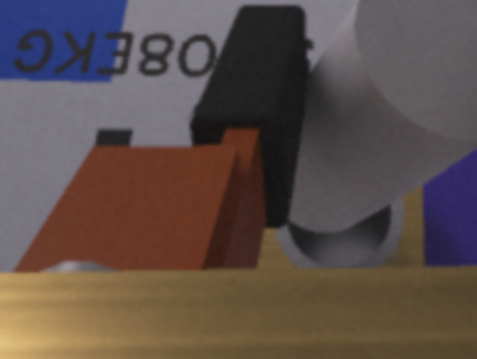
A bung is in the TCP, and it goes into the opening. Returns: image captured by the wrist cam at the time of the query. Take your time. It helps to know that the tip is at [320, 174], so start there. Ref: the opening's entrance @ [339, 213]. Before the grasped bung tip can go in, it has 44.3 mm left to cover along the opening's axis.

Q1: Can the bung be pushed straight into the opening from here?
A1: Not yet. Tilt the bung's top 25° left and 7° down in the image, pivoting on its tip. Shift the bung 1.4 mm right and 4.1 mm up in the image. Then guide it straight in.
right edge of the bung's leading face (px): [373, 184]
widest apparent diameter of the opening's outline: 106 px
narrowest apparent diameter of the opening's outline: 103 px
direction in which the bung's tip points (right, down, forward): [-0.44, 0.49, 0.75]
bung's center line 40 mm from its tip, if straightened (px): [299, 77]
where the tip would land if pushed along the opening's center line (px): [332, 231]
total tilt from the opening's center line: 26°
